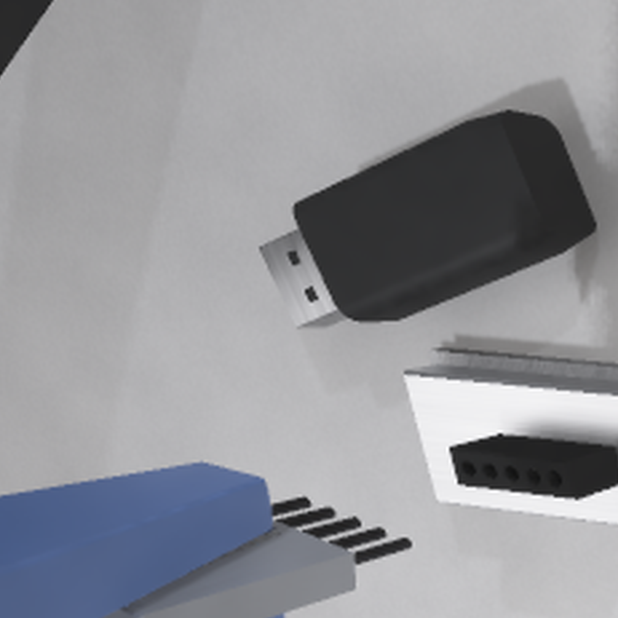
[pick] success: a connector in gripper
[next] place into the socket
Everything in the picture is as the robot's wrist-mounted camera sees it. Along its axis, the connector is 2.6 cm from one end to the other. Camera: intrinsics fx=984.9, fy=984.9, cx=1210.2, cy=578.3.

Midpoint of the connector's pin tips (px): (356, 522)
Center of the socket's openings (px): (510, 473)
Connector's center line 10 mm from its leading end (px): (260, 548)
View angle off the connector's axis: 56 degrees
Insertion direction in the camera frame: [0.22, -0.36, 0.91]
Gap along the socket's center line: 21.5 mm
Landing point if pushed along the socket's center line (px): (515, 474)
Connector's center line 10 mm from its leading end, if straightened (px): (262, 551)
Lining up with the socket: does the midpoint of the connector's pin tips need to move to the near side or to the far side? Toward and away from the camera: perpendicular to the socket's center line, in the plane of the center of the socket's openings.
Far side
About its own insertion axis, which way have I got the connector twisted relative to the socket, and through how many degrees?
Clockwise, through 14 degrees.
